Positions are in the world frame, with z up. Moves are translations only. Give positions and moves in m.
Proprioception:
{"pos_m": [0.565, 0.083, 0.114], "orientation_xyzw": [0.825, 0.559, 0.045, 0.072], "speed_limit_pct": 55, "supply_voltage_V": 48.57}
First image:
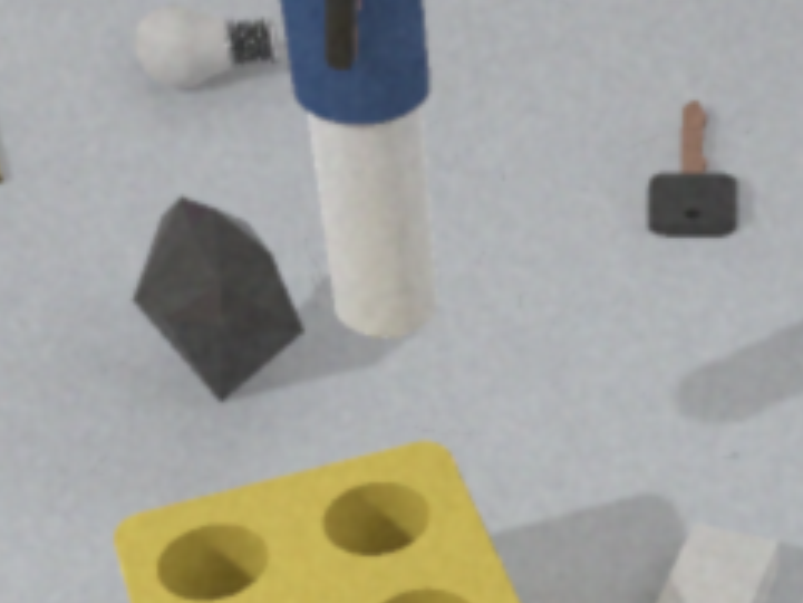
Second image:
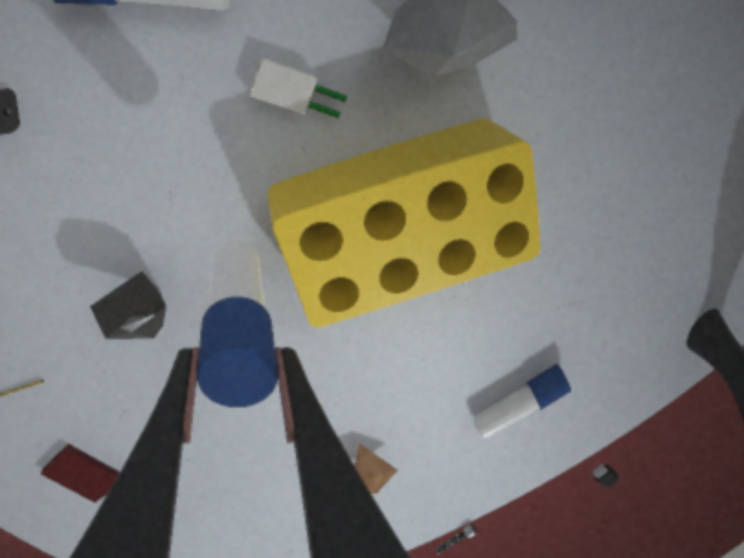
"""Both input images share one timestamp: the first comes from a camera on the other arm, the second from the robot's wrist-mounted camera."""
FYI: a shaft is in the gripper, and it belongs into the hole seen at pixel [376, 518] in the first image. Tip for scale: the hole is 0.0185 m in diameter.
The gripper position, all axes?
[0.565, 0.083, 0.114]
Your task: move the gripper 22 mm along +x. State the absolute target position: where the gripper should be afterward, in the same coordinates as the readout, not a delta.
[0.587, 0.083, 0.114]
